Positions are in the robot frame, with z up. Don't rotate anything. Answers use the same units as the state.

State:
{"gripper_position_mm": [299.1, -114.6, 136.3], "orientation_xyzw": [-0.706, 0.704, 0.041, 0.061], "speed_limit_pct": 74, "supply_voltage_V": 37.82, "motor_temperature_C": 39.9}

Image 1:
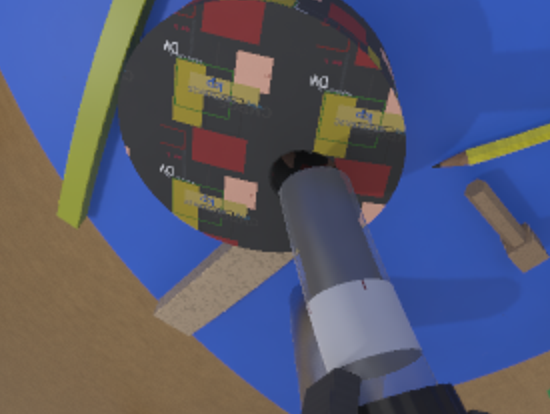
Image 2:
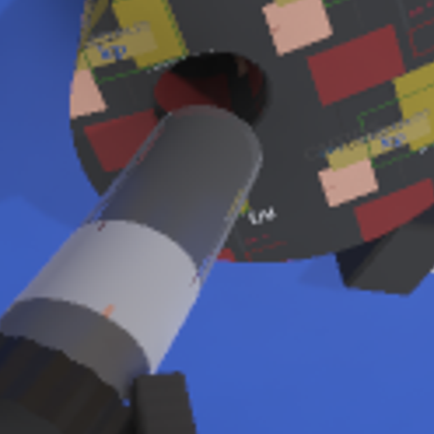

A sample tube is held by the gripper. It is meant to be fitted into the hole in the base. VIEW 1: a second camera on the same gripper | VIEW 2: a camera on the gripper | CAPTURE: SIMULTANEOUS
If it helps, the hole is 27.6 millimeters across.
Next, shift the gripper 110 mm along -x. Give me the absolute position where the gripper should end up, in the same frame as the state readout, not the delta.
[189.1, -114.6, 136.3]

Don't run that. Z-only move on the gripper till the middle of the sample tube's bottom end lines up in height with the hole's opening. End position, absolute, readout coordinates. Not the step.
[299.1, -114.6, 124.7]
